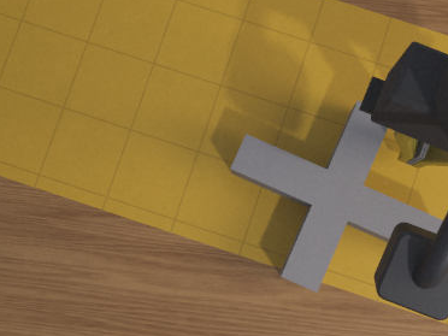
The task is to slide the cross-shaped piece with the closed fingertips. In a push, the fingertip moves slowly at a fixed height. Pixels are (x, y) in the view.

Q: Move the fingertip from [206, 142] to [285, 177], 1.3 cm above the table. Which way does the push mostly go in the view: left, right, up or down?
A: right

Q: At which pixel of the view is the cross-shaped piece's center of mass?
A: [334, 196]

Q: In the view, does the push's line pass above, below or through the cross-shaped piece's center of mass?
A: Through it

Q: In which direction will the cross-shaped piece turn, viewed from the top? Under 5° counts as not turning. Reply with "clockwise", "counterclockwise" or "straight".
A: straight
